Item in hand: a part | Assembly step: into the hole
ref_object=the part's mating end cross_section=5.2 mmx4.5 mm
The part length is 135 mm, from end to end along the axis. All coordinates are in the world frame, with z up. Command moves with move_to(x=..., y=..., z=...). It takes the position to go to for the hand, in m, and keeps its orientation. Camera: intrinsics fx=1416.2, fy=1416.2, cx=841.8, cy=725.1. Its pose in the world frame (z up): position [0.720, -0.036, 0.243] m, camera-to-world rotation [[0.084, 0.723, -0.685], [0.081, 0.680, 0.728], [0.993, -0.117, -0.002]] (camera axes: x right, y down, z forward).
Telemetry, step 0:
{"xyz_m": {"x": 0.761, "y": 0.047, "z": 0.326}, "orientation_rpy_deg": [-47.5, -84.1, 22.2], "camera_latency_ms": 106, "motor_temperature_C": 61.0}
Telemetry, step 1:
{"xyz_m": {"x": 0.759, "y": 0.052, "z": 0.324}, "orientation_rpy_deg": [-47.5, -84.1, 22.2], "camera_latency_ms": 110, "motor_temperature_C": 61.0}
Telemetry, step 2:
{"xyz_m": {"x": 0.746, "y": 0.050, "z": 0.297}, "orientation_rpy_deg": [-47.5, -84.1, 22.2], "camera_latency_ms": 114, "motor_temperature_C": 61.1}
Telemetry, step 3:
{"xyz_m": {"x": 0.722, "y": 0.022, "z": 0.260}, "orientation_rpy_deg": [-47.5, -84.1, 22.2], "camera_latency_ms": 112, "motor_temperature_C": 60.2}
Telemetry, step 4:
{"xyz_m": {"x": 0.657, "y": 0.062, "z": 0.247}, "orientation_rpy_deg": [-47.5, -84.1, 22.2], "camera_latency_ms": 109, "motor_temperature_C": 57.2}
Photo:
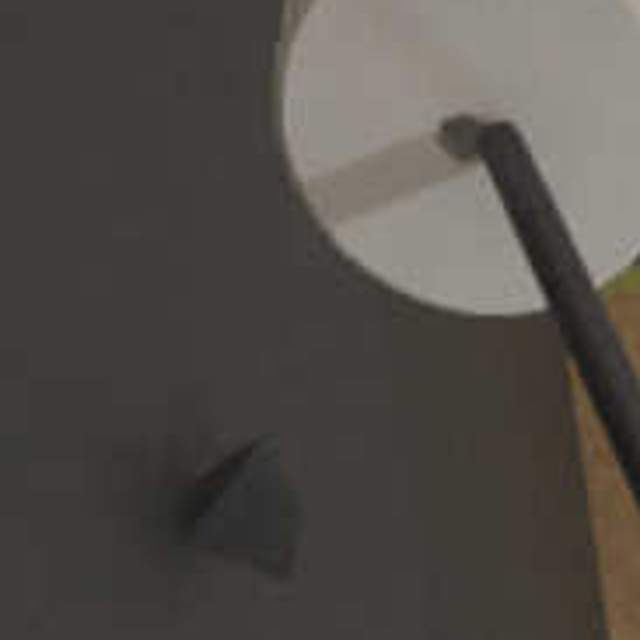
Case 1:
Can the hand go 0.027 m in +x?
move_to(x=0.684, y=0.062, z=0.247)
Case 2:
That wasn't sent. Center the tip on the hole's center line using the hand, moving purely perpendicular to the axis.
move_to(x=0.658, y=0.062, z=0.243)
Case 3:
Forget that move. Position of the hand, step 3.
{"x": 0.722, "y": 0.022, "z": 0.260}
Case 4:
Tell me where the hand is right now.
{"x": 0.657, "y": 0.062, "z": 0.247}
